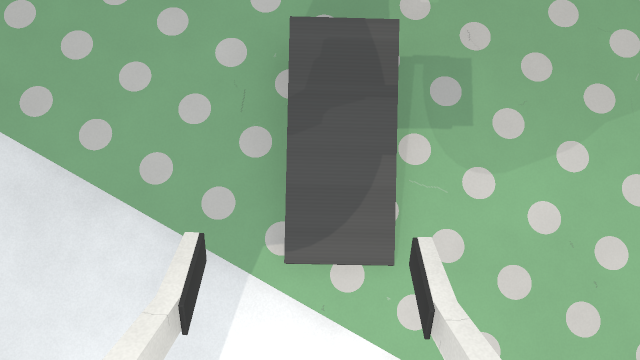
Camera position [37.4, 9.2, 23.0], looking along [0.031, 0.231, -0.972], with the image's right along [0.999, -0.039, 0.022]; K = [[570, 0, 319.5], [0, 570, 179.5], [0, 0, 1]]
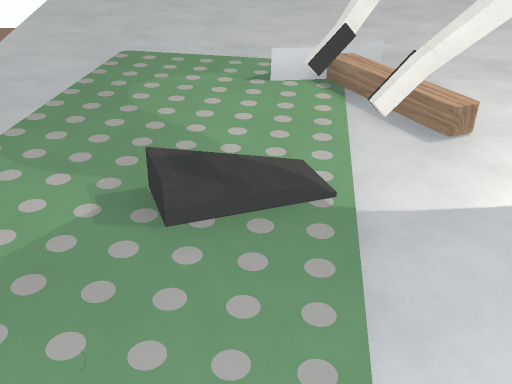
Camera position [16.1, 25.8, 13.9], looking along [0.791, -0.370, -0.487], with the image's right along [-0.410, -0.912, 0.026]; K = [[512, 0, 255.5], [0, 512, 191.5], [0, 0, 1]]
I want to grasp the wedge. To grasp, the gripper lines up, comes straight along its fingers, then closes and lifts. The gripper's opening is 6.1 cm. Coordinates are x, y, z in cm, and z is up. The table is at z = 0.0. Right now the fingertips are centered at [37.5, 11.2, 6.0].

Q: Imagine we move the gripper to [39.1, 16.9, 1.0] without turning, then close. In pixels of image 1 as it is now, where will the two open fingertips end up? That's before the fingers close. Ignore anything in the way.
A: [266, 118] and [416, 122]

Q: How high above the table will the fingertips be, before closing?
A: 1.0 cm

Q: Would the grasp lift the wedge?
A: Yes

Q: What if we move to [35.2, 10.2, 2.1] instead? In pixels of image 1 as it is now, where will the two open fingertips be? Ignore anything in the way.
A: [159, 287] and [329, 290]

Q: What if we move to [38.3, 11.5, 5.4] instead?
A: [235, 236] and [432, 241]

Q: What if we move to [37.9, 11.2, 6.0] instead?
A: [219, 246] and [424, 250]

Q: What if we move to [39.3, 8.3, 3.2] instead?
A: [272, 339] and [454, 342]

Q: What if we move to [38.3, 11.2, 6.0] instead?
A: [233, 245] and [437, 249]

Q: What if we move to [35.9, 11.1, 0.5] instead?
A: [187, 265] and [343, 268]
